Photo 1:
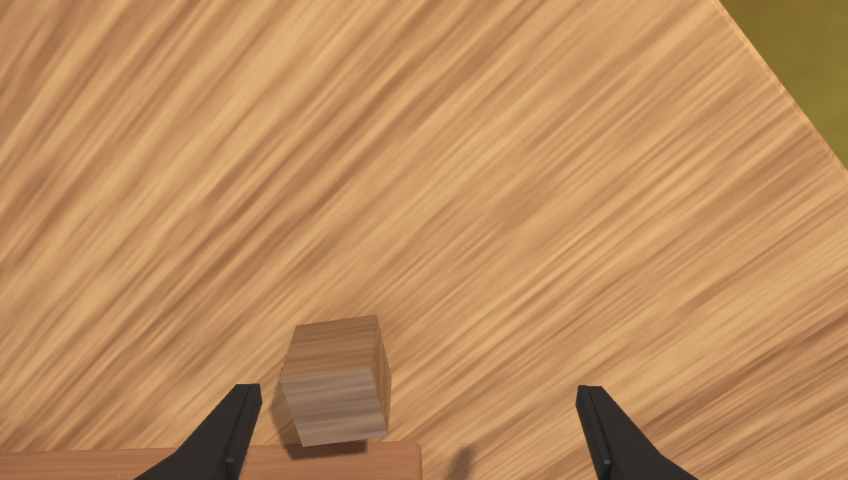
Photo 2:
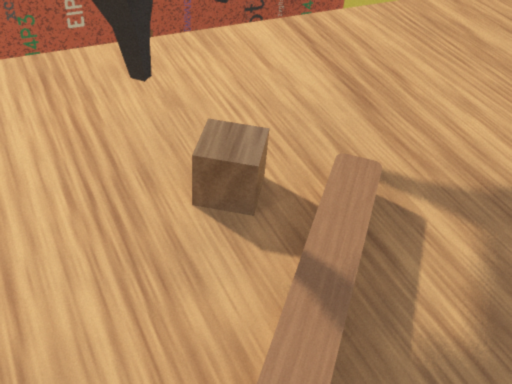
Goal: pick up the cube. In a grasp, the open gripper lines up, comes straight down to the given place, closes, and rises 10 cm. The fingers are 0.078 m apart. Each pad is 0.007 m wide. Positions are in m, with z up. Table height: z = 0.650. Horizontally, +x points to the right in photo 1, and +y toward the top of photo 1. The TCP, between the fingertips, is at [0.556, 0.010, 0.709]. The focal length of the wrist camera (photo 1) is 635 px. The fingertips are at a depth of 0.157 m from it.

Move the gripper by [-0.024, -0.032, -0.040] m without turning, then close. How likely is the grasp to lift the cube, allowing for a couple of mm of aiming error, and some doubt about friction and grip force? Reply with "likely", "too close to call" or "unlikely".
likely

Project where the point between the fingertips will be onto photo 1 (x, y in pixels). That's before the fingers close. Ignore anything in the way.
[346, 385]

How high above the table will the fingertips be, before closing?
0.018 m

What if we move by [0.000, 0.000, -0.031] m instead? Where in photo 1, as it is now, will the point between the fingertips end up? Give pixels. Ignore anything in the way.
[419, 319]

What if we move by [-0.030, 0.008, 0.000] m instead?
[294, 367]
